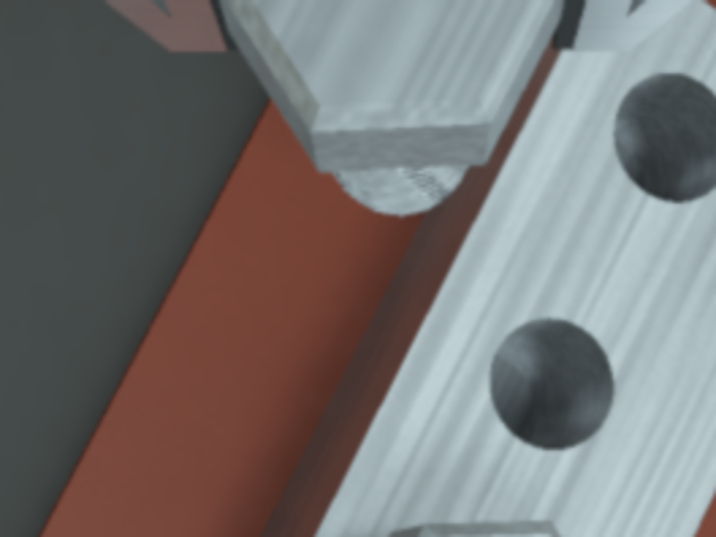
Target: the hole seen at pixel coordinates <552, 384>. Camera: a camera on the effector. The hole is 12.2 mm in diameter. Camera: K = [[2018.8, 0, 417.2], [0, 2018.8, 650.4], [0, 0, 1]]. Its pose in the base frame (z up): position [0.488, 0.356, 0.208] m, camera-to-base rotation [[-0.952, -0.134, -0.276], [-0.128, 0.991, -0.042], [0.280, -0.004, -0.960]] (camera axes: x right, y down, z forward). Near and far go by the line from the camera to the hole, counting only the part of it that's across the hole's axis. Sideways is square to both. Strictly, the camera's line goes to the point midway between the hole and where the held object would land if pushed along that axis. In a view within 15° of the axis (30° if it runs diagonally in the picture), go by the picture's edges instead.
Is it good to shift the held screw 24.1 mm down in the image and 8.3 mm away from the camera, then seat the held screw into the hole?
No. Swing the held screw's rear end 8.3° down in the image and 14.0° away from the camera, pivoting on its tip. Then make that move, and slide it straight in.
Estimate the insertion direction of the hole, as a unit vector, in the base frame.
[0.00, 0.00, -1.00]
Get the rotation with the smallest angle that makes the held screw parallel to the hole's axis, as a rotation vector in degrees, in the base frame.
[2, -16, 0]
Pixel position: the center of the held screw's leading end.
(399, 143)
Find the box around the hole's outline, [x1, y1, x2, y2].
[489, 318, 613, 450]
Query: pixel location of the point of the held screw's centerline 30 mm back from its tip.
(395, 28)
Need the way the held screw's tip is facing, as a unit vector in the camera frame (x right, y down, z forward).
[0.00, 0.00, 1.00]
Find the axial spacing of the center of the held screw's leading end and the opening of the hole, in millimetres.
18.6 mm
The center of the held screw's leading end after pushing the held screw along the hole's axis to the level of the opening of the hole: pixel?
(342, 194)
